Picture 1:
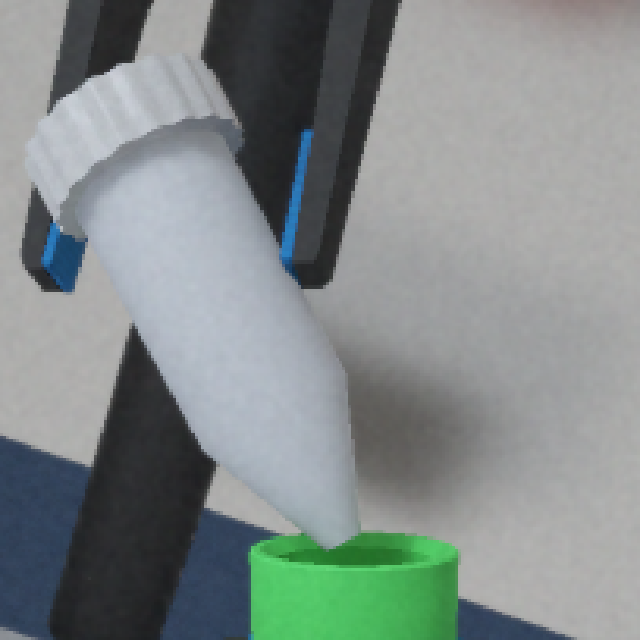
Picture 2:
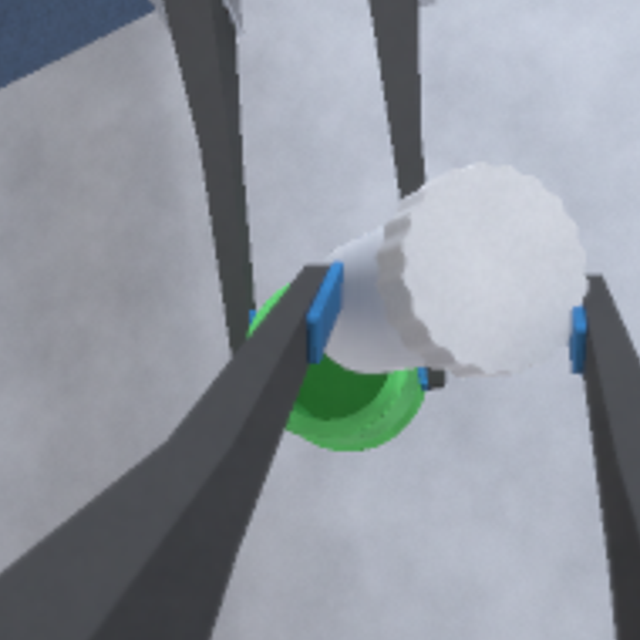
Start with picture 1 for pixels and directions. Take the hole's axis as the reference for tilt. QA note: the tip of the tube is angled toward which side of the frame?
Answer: Right

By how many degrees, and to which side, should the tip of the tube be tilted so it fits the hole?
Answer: 28° to the left

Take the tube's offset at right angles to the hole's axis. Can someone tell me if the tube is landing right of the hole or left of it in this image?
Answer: It's landing left of it.

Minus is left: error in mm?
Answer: -1.7 mm

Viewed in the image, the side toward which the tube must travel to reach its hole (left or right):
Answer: Right

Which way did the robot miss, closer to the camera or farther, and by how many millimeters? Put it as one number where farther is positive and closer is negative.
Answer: -6.2 mm

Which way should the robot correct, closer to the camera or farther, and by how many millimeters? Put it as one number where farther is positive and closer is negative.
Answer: +6.2 mm

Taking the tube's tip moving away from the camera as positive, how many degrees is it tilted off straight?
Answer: -8°

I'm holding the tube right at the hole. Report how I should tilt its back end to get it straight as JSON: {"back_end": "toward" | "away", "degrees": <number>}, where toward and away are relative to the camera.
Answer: {"back_end": "toward", "degrees": 8}
